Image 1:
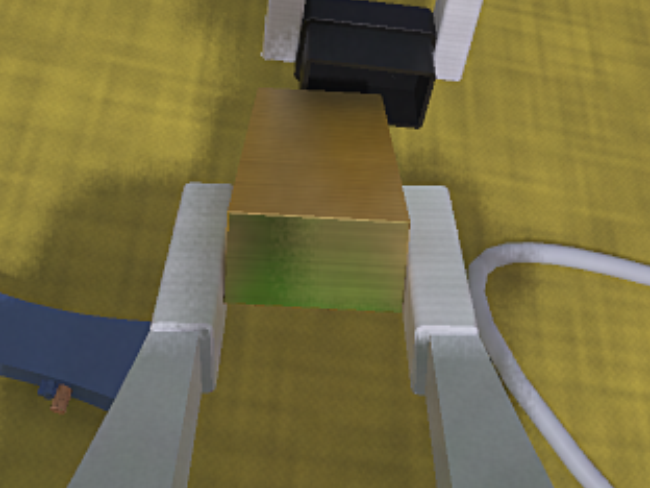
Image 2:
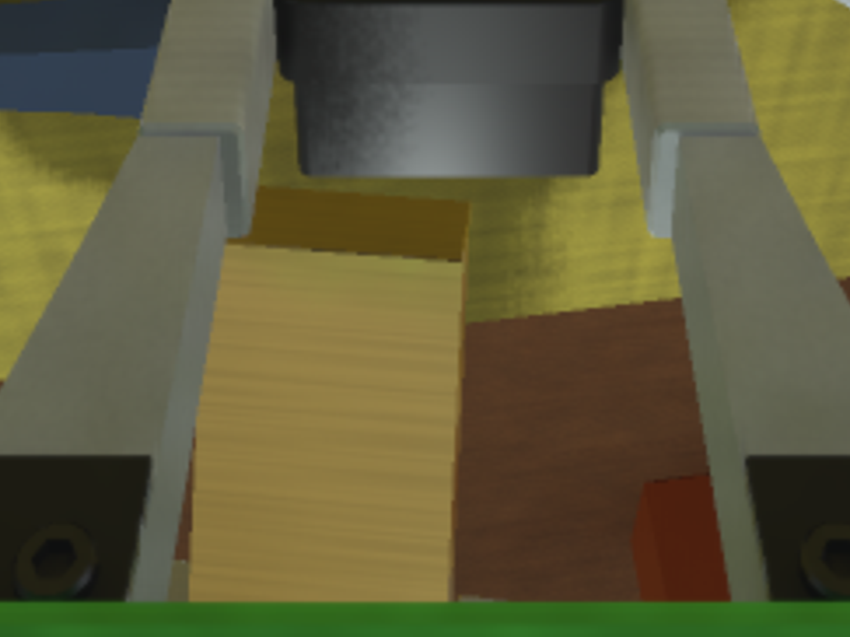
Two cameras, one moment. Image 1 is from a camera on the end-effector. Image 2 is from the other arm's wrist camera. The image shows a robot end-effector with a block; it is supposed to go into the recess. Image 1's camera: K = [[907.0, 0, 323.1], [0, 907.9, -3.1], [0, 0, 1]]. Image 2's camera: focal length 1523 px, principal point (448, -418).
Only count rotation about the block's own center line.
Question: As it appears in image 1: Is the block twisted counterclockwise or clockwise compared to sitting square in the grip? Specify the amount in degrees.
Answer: 3° clockwise

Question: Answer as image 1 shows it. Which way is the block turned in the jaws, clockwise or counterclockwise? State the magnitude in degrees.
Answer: 3° clockwise

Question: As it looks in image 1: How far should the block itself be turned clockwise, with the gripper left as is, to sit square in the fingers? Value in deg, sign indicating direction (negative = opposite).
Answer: -3
